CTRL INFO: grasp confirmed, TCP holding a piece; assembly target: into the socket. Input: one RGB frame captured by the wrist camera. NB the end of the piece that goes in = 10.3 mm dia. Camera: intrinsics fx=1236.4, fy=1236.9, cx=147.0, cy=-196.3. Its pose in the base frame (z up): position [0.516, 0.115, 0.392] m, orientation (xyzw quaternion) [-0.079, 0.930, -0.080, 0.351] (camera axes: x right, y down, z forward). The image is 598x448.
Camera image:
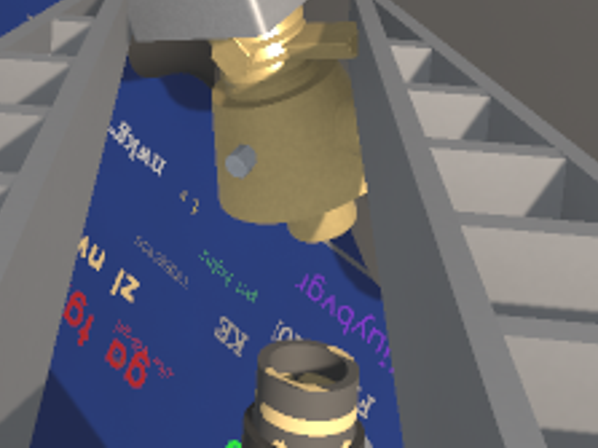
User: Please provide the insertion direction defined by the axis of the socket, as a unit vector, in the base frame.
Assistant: [0.00, 0.98, -0.21]
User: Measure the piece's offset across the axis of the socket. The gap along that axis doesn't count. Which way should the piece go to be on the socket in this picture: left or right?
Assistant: left
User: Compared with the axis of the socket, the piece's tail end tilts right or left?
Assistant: Left
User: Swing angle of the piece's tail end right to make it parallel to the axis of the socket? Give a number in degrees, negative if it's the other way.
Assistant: 21.5
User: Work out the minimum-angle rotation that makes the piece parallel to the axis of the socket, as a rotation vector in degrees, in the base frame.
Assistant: [19, -3, -13]
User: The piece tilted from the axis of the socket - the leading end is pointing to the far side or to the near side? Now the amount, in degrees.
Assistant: Far side, 9.0°
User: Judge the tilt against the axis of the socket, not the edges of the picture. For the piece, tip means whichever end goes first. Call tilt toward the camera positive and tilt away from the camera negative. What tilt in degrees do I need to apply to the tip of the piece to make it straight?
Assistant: +9.0°
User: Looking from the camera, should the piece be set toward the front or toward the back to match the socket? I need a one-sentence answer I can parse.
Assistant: It should be set toward the back.
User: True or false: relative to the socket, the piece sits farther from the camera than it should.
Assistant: False
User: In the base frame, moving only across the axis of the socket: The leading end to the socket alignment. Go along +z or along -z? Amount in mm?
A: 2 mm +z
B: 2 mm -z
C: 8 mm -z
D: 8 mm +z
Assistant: B
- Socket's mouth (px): (308, 364)
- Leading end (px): (323, 222)
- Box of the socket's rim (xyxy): [269, 344, 347, 385]
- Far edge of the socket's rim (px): (309, 345)
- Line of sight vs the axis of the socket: 62.6°
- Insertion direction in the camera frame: [-0.06, 1.00, 0.07]
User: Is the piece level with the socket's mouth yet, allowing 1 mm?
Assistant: No
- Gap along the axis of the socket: 23 mm
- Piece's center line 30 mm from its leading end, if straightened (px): (339, 18)
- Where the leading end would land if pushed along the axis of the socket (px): (312, 376)
